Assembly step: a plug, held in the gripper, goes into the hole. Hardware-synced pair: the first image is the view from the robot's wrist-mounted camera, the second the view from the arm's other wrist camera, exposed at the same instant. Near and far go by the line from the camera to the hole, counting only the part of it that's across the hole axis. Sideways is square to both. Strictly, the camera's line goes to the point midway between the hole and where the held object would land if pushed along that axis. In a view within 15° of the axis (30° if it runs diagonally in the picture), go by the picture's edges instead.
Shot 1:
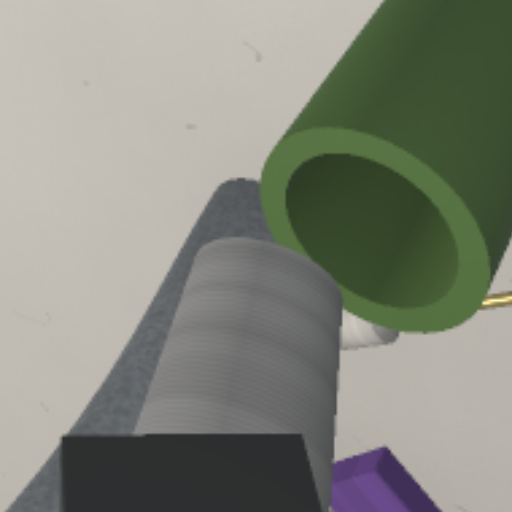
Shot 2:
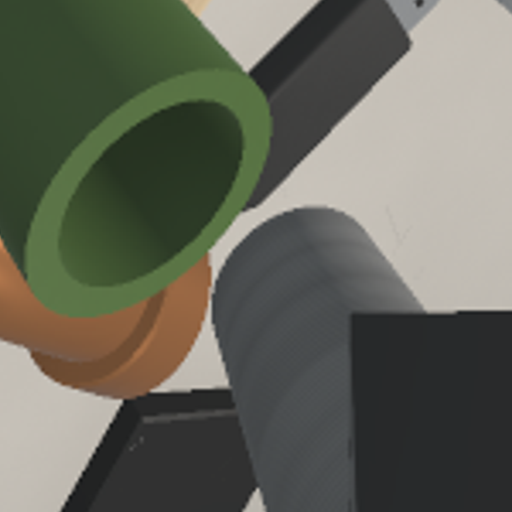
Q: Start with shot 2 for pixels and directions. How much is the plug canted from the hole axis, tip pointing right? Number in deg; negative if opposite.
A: 9
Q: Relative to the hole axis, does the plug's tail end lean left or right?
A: left
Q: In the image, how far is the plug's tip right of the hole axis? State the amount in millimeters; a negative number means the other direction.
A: 4
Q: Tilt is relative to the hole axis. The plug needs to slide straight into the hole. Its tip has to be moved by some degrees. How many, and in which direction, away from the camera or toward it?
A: 19 degrees, toward the camera.
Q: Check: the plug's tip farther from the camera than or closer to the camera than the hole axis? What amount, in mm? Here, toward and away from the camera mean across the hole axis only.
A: 3 mm farther
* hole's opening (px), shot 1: [368, 231]
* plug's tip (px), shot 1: [267, 282]
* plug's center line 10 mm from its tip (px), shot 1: [245, 390]
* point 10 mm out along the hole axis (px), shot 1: [327, 300]
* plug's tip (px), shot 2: [294, 287]
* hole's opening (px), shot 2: [154, 193]
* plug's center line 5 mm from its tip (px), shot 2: [317, 333]
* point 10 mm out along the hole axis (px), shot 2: [222, 284]
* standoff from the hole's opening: 13 mm
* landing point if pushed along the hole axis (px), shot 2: [206, 175]
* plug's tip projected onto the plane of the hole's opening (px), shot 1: [322, 198]
